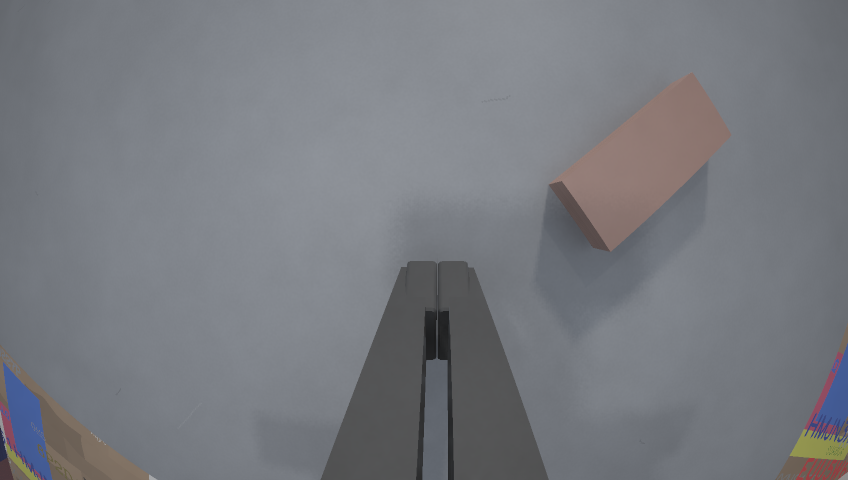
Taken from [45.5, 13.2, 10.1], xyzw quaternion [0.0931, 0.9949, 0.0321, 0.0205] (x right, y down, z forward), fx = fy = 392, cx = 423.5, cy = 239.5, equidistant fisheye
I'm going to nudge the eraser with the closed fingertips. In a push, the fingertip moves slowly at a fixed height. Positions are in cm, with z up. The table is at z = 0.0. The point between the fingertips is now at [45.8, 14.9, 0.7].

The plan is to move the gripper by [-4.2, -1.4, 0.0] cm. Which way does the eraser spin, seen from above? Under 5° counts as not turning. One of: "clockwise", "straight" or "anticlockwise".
straight

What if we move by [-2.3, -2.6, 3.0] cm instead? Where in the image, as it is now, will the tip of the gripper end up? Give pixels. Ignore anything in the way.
[545, 140]

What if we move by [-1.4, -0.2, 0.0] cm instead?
[492, 269]
